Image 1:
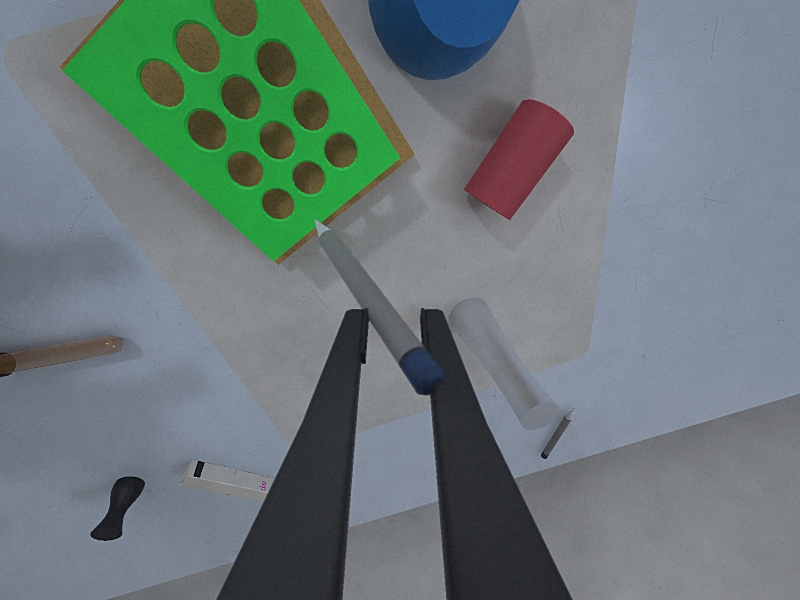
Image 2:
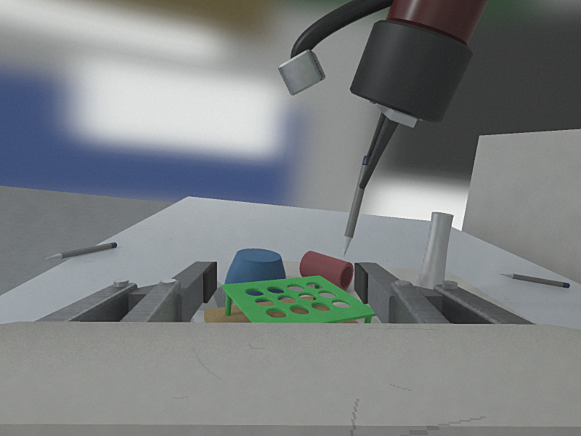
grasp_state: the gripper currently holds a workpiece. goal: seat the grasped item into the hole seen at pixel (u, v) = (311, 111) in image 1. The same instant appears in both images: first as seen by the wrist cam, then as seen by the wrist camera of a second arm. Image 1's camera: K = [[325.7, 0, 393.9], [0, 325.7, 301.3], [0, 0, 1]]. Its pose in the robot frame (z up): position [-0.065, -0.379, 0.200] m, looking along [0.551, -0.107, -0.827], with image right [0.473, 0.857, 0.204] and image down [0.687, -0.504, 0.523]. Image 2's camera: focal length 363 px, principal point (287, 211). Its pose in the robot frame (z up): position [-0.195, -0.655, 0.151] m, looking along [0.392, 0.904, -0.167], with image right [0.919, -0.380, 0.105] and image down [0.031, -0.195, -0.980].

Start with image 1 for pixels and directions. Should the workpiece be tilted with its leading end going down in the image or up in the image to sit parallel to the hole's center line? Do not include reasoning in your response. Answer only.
down

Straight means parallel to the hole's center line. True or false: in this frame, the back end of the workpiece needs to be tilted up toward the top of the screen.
True

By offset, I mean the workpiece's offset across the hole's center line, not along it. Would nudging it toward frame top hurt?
No

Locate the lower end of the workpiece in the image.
(315, 220)

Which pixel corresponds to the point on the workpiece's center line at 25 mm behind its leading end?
(336, 249)

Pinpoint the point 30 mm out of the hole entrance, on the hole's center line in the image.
(310, 114)

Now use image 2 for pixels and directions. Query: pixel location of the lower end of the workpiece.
(343, 256)

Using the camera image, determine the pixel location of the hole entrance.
(296, 287)

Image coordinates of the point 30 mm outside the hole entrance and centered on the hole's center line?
(300, 254)

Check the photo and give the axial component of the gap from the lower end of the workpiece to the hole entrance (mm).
33.6

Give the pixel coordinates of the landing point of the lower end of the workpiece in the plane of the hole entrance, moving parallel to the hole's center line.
(338, 294)

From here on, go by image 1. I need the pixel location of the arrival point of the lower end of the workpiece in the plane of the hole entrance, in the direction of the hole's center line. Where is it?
(315, 198)
